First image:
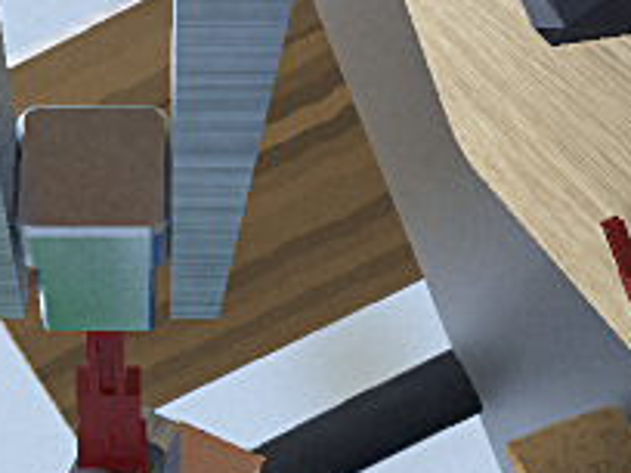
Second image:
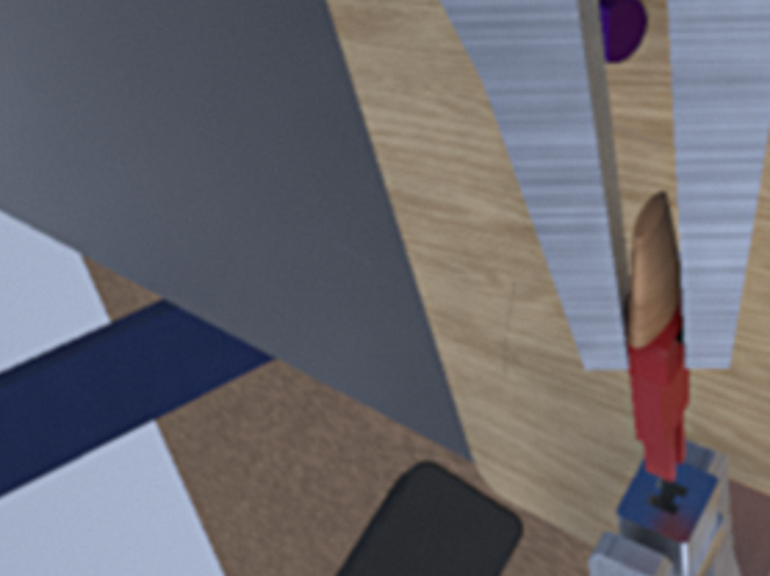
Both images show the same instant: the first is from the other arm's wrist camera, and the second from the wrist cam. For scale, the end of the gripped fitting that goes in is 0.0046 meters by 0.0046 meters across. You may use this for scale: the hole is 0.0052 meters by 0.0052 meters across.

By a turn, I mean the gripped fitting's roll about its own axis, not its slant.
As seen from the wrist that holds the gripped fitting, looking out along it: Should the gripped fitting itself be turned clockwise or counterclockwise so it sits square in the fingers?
counterclockwise
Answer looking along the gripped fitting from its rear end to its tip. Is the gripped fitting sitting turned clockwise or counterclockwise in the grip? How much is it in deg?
26° clockwise
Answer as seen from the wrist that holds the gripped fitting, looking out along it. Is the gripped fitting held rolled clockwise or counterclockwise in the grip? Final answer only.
clockwise
